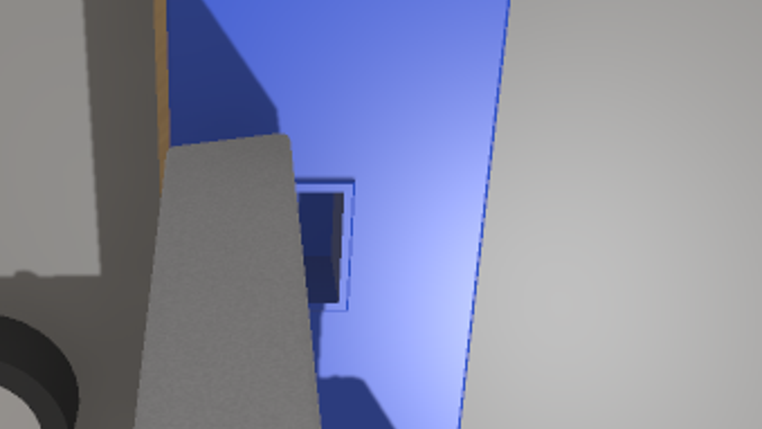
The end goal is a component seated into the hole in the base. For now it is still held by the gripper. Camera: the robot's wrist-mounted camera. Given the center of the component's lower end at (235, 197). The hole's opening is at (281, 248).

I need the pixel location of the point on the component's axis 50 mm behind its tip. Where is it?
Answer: (235, 355)
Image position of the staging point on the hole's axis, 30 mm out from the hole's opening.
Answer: (288, 329)
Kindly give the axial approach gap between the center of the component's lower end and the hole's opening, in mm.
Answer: 4.2 mm
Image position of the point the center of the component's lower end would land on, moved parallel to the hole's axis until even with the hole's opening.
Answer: (235, 188)
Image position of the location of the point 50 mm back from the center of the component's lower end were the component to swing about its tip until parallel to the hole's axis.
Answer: (235, 340)
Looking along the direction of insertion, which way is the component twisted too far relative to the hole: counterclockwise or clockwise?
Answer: counterclockwise
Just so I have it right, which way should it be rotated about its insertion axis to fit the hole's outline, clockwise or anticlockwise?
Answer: Clockwise
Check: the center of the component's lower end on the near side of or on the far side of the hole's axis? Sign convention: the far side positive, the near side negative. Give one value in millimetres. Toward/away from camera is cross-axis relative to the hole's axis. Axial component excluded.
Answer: -11.2
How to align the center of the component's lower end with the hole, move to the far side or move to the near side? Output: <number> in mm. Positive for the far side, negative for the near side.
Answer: +11.2
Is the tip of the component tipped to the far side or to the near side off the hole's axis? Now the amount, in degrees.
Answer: near side, 3°
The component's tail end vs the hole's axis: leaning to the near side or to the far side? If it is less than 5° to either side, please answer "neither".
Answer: neither
